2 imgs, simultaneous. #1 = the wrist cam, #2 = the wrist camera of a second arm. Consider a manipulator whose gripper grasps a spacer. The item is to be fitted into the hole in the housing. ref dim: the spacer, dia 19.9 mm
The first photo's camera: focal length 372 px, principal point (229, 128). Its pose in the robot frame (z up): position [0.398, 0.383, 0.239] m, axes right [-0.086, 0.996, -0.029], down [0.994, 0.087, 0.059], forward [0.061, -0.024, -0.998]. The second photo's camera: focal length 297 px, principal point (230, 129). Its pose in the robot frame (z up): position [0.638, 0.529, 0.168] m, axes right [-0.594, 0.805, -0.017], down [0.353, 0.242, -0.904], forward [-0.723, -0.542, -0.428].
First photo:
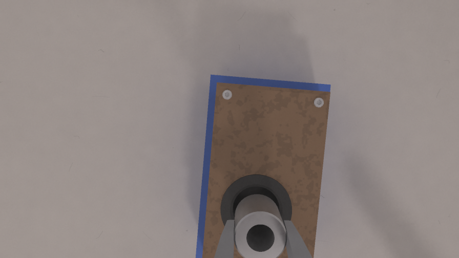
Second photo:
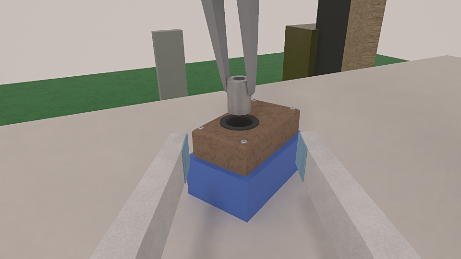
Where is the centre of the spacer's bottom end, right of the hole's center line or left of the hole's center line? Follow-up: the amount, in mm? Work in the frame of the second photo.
0.0 mm
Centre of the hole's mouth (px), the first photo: (256, 210)
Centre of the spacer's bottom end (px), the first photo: (257, 216)
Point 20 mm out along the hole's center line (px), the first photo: (258, 223)
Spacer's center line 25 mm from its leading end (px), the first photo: (260, 235)
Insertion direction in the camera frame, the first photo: [0.03, -0.06, 1.00]
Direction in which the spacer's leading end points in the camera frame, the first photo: [0.03, -0.06, 1.00]
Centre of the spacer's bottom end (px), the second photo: (239, 110)
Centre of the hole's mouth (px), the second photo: (239, 120)
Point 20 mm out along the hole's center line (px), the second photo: (239, 99)
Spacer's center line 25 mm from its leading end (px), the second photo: (239, 82)
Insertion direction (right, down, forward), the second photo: [0.02, 0.90, 0.43]
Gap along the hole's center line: 9.5 mm
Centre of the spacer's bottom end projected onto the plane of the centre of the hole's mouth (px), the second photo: (239, 120)
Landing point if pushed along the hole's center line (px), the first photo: (256, 210)
